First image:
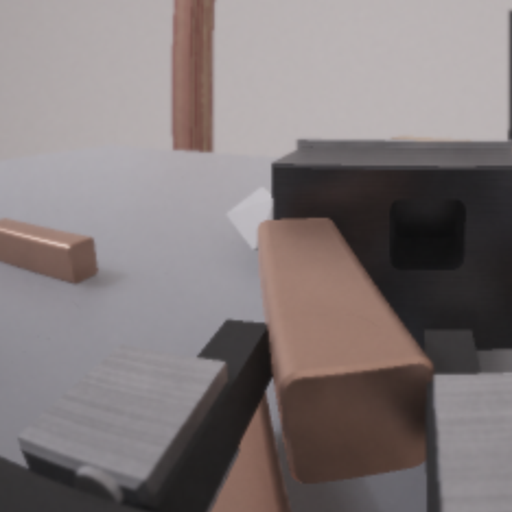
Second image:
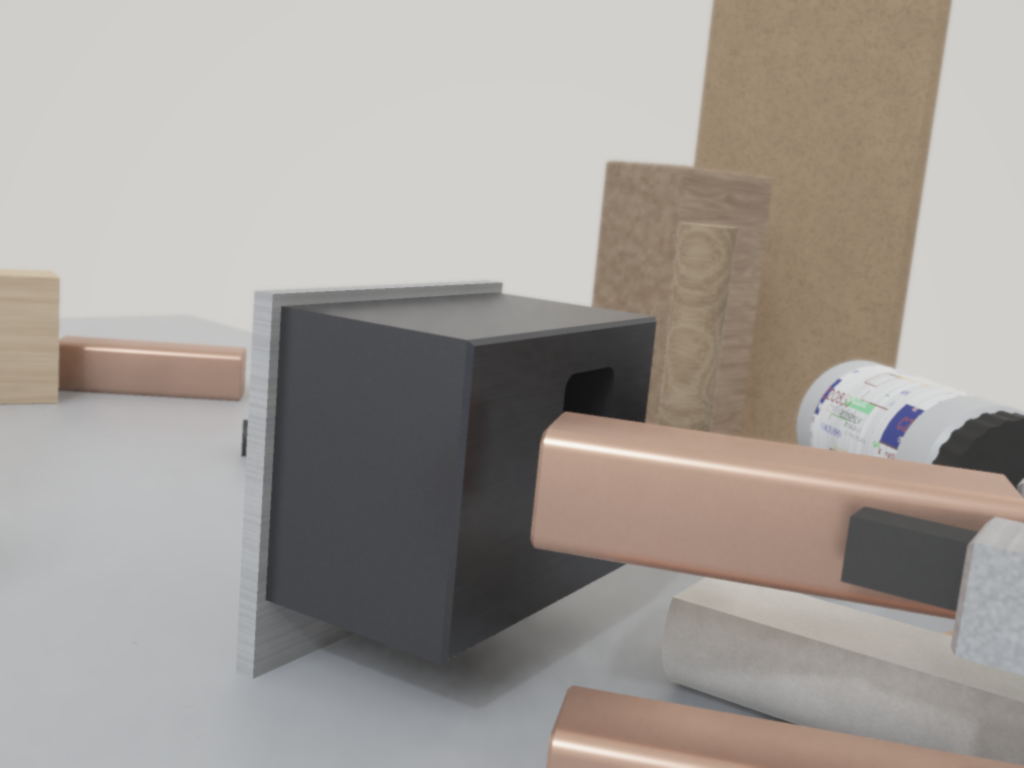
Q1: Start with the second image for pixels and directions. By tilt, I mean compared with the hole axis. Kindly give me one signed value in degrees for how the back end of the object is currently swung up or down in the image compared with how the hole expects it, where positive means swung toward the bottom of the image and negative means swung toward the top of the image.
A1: -4°
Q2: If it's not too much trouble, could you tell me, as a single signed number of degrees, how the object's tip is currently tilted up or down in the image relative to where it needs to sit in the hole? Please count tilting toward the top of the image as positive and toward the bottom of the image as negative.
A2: -4°
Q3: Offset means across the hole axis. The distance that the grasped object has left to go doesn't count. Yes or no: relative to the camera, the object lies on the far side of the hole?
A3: No
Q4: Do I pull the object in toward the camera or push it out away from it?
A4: Push it out away from the camera, 37 mm.
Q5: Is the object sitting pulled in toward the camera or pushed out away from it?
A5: Pulled in toward the camera, 37 mm.
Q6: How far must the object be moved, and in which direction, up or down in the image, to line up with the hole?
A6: 13 mm up
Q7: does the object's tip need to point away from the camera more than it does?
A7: yes
